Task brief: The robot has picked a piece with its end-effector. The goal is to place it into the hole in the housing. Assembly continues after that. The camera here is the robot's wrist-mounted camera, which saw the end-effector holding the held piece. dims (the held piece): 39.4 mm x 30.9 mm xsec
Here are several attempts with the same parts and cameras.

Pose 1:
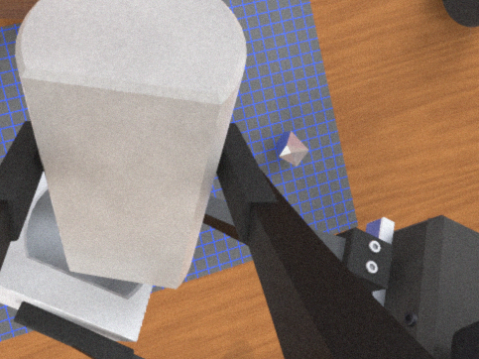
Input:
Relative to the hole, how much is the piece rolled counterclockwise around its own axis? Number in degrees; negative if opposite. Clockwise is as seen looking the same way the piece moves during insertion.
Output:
6

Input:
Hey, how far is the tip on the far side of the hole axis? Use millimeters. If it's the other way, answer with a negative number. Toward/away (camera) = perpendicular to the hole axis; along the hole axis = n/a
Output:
6.5

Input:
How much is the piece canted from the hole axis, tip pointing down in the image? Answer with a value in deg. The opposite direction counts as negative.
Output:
22

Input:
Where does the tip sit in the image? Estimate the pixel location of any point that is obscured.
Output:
[129, 246]

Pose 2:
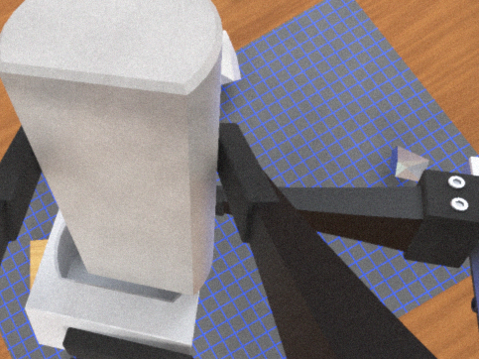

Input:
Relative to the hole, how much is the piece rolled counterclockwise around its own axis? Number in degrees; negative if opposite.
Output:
-3

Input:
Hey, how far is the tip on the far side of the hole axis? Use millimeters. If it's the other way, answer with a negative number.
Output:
-1.5

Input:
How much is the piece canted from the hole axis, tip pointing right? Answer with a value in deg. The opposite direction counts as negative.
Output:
7

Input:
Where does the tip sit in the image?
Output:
[148, 251]

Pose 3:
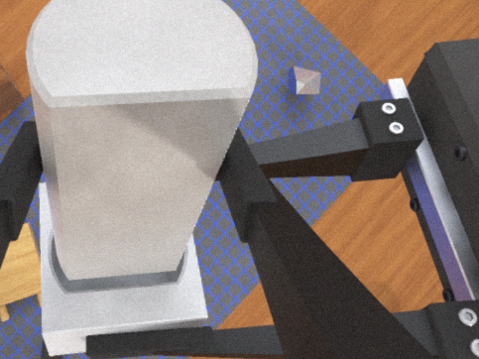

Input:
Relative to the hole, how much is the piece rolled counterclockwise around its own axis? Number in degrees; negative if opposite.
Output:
0

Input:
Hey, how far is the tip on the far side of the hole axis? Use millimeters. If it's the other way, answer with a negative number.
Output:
0.1

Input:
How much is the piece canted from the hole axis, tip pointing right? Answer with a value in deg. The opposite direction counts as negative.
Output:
0

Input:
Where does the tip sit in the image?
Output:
[119, 241]

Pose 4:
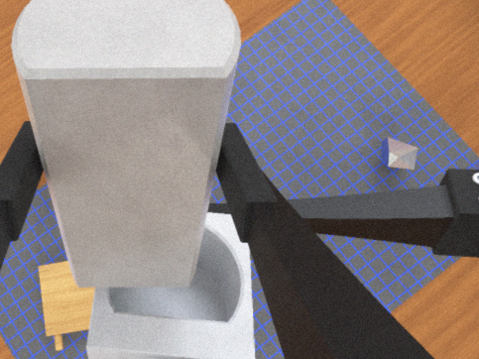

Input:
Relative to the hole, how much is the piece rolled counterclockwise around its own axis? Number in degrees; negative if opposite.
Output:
5

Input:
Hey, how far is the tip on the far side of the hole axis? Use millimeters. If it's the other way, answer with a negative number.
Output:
1.2

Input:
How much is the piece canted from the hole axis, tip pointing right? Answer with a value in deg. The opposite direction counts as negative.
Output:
1

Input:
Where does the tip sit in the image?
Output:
[133, 253]

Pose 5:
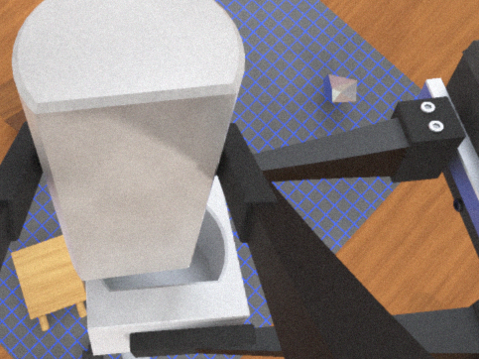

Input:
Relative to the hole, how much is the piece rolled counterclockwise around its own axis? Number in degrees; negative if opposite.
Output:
2

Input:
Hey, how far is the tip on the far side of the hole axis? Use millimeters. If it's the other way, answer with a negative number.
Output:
-2.2

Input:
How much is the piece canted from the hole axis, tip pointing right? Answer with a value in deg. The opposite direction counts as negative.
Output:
1

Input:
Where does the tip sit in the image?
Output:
[131, 240]

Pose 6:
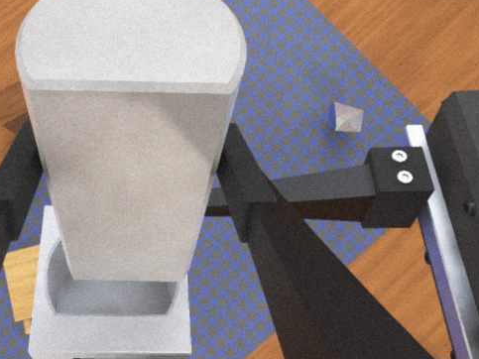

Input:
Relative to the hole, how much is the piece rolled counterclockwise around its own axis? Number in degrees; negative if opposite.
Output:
-1

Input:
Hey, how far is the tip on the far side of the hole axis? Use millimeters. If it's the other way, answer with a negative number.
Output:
3.5

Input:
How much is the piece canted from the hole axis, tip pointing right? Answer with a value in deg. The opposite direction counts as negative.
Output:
0

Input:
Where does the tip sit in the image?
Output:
[129, 246]

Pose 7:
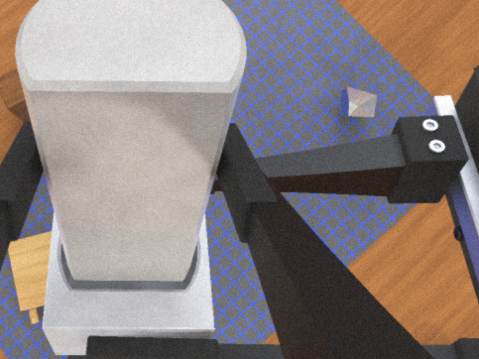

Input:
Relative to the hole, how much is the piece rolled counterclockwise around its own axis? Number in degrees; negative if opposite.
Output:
0

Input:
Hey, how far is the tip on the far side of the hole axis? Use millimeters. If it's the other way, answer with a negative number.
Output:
0.0

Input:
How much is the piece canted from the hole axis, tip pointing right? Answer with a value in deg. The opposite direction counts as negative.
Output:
0

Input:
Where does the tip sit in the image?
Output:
[129, 246]

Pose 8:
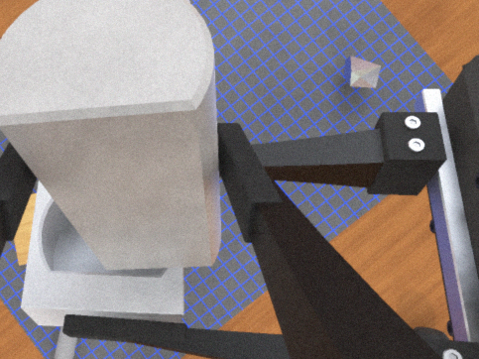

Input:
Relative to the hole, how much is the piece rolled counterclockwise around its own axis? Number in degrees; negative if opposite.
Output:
2

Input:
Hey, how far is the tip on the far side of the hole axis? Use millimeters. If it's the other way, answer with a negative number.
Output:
-1.5

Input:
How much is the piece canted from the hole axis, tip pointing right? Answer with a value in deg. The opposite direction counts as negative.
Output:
10

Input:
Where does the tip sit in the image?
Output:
[158, 233]
